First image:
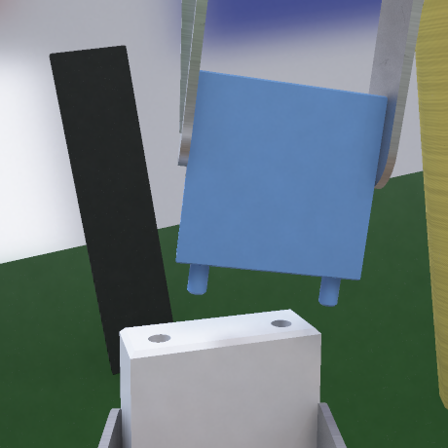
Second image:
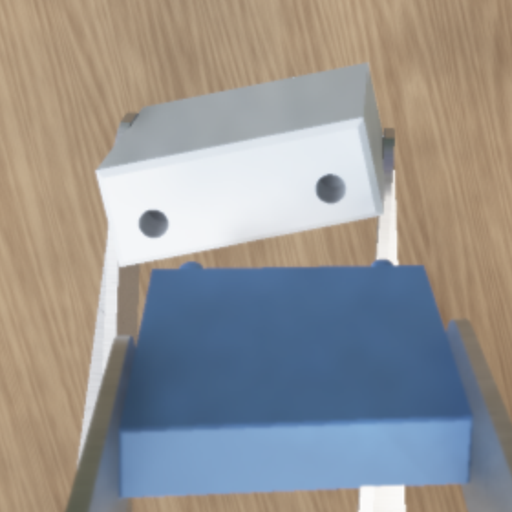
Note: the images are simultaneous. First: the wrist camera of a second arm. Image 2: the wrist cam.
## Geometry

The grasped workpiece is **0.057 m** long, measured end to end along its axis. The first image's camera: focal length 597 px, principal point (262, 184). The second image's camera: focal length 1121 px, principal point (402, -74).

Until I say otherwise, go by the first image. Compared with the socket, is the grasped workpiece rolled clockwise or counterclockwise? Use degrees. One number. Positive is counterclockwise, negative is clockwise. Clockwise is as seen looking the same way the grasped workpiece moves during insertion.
-14
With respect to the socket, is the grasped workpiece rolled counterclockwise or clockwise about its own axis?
Clockwise
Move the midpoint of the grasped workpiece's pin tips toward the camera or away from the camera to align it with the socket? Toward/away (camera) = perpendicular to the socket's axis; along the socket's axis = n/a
Away
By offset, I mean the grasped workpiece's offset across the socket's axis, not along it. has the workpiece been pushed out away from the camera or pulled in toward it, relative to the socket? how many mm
pulled in toward the camera, 6.8 mm
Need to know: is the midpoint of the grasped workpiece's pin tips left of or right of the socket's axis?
Right
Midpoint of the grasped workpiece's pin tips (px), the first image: (262, 298)
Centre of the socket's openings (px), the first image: (222, 330)
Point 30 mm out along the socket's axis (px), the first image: (223, 225)
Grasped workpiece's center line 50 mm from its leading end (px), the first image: (288, 112)
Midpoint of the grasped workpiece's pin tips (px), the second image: (287, 271)
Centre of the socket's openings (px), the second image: (241, 206)
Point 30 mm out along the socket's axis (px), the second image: (218, 274)
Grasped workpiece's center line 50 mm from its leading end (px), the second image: (297, 427)
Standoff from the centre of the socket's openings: 11.4 mm
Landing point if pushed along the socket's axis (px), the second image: (293, 245)
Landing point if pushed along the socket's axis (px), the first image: (262, 339)
